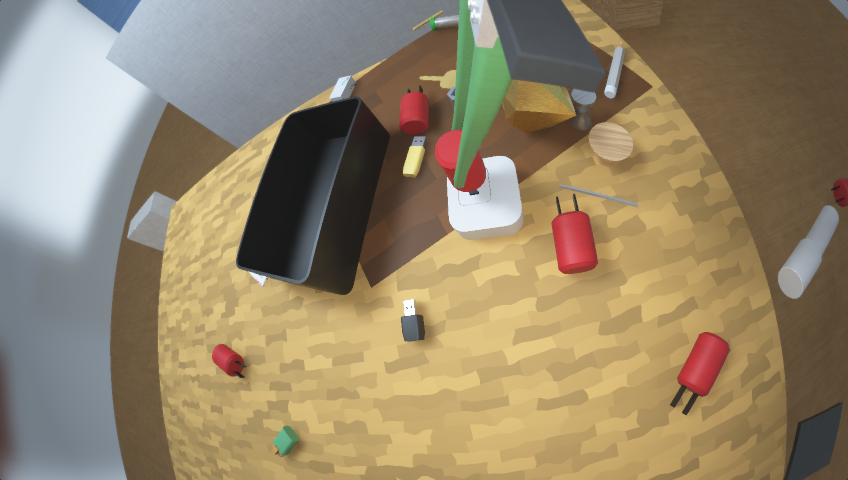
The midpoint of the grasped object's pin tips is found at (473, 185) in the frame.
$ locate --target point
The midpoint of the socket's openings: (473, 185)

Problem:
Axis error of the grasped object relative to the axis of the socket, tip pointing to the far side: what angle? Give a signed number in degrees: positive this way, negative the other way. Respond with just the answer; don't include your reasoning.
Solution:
2

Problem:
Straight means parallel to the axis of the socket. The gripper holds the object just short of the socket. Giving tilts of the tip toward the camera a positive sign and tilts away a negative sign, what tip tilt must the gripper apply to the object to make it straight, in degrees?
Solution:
+2°

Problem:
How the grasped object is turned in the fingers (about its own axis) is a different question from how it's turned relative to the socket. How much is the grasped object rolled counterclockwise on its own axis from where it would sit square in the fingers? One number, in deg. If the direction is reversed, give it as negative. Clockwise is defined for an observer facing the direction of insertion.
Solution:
0
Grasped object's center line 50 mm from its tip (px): (455, 149)
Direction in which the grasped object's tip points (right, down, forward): [0.35, 0.27, 0.90]
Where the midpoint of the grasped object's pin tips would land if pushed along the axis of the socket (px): (473, 185)
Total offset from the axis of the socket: 0.1 mm
